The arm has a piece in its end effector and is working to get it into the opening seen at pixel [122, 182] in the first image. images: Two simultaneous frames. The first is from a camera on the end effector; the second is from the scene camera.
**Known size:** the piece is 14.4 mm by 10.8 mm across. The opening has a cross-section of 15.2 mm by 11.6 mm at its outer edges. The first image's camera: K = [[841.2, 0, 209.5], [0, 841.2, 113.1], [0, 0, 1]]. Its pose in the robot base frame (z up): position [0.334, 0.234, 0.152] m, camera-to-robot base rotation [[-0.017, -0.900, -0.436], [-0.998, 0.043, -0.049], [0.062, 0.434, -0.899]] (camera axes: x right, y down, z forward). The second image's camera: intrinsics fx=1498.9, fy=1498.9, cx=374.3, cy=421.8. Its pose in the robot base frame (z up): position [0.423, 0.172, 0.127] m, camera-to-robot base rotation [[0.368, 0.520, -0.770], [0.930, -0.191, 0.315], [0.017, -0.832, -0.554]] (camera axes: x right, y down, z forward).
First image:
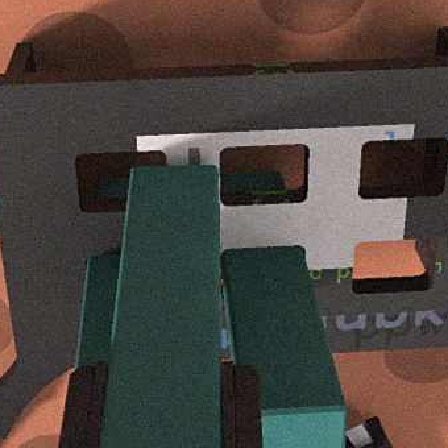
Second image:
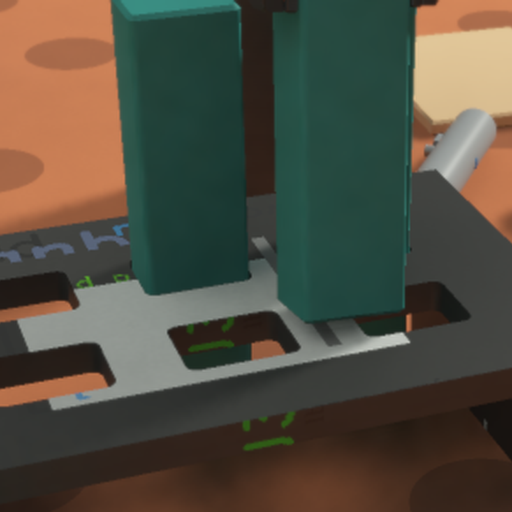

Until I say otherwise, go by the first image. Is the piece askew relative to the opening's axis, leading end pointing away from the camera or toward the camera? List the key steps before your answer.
Leading end at [176, 187]
30 mm back along its center line: [169, 330]
If it were straight, that would be at [182, 300]
The difference has a component of 32.3 px away from the camera
At about 5.78 px/mm, that's 32.3 / 5.78 = 5.6 mm
Its rear end leans asin(5.6 / 30) = 11° that way, so its leading end points toward the camera
=> Toward

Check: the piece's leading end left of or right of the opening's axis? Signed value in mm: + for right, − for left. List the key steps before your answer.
Leading end at [176, 187], opening at [122, 182]
Gap along the axis ≈ 1.5 mm
Pushed straight in, it lands at [176, 183]
Its miss has a component of 53.4 px right
Scale that way ≈ 5.92 px/mm
Offset = 53.4 / 5.92 = 9.0 mm
=> 9.0

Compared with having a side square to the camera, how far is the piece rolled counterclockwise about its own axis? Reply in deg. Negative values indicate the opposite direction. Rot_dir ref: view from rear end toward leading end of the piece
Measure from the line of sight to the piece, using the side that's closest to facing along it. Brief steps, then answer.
Across its leading end, its midline runs from [137, 188] to [215, 186]
Square to the camera, that would run from [136, 186] to [215, 189]
So it's rolled about 6° counterclockwise
=> 6

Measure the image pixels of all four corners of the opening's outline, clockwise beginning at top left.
[74, 153], [166, 149], [169, 209], [80, 213]

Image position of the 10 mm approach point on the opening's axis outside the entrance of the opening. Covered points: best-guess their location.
[120, 214]

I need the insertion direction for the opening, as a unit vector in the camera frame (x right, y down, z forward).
[-0.06, -0.43, 0.90]

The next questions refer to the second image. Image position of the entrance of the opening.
[405, 308]

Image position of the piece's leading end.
[340, 307]

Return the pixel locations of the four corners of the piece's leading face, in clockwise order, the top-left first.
[280, 302], [372, 291], [401, 312], [306, 324]

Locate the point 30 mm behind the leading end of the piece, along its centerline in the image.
[340, 78]

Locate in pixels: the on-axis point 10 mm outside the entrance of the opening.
[407, 241]

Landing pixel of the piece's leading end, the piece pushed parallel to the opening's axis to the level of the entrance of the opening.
[340, 317]
